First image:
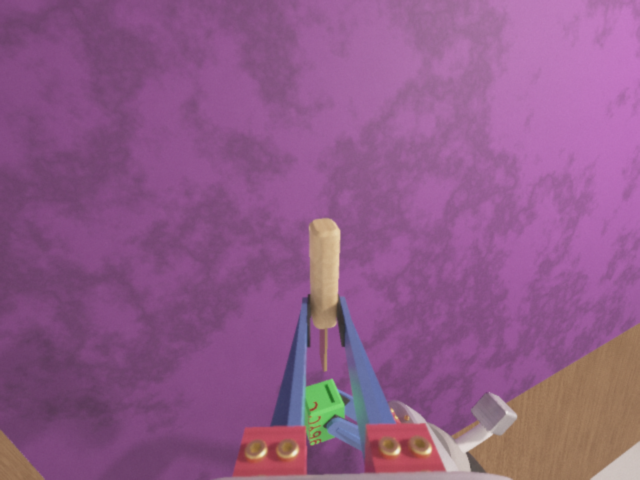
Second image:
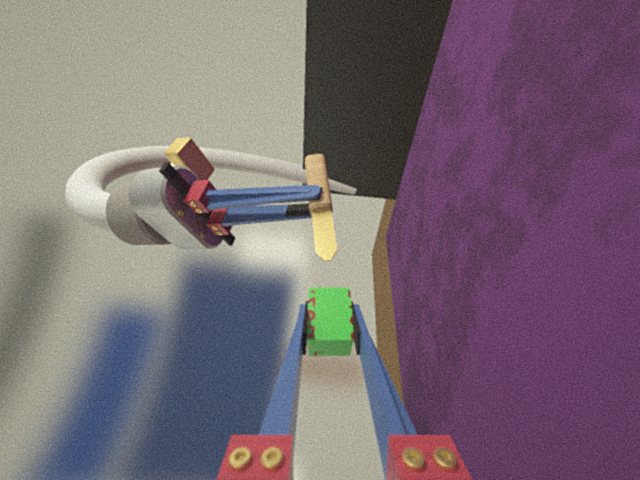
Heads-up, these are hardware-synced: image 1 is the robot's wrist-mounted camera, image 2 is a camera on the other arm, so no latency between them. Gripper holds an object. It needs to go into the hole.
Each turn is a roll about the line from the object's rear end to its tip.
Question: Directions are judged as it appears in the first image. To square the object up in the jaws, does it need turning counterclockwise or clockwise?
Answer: Clockwise
